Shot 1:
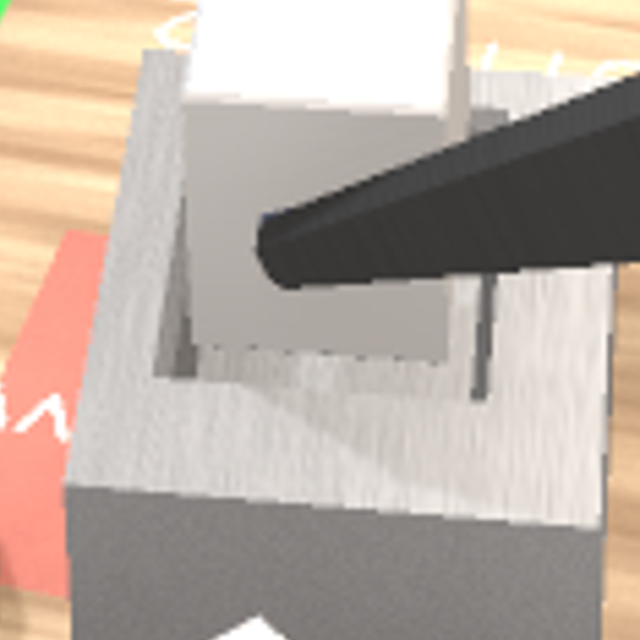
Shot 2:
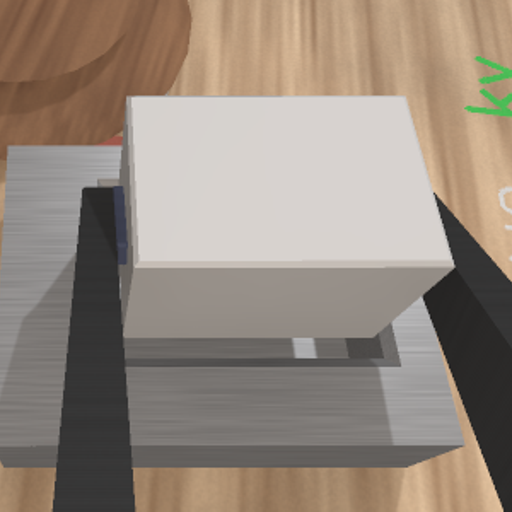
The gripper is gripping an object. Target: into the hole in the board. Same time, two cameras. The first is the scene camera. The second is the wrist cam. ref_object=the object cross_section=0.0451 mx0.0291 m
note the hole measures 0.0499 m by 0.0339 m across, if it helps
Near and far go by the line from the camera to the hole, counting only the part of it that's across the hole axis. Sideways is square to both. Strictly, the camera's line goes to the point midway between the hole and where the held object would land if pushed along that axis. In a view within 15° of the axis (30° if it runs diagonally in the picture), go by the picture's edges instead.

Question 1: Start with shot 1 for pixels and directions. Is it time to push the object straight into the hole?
Yes. It's lined up and straight, so guide it straight in.
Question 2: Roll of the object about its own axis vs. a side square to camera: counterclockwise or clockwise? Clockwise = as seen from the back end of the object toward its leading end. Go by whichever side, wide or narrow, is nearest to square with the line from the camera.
clockwise
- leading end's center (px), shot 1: (334, 232)
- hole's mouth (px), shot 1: (336, 238)
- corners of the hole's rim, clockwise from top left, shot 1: (214, 100), (492, 117), (470, 390), (170, 367)
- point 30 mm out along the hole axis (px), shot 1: (331, 34)
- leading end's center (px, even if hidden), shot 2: (237, 262)
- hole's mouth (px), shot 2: (238, 265)
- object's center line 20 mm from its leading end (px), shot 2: (258, 218)
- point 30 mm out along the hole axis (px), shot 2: (271, 196)
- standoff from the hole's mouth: 1 mm
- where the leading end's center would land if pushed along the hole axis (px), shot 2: (236, 264)
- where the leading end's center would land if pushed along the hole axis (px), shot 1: (334, 240)
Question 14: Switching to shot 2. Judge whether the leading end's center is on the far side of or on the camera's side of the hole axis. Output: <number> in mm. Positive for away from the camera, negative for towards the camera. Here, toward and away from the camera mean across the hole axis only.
0
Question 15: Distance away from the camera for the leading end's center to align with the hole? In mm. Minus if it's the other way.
0
